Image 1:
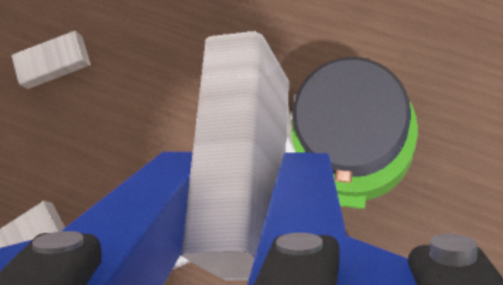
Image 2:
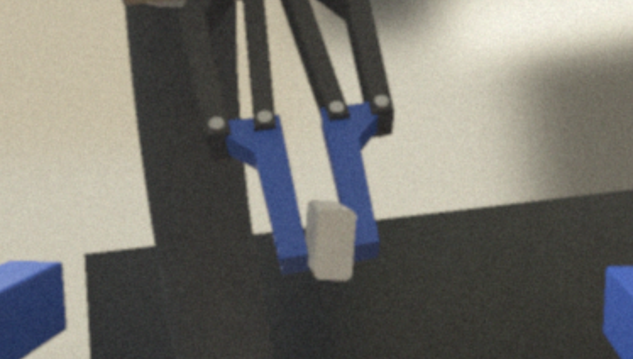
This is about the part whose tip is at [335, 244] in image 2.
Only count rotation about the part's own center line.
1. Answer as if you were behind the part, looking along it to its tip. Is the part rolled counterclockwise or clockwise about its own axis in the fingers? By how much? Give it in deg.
counterclockwise, 13 degrees
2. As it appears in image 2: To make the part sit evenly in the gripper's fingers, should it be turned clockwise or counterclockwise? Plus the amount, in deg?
counterclockwise, 13 degrees
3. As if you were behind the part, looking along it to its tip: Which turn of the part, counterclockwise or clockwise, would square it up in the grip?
clockwise
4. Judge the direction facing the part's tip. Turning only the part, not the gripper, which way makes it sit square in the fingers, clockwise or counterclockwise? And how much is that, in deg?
counterclockwise, 13 degrees
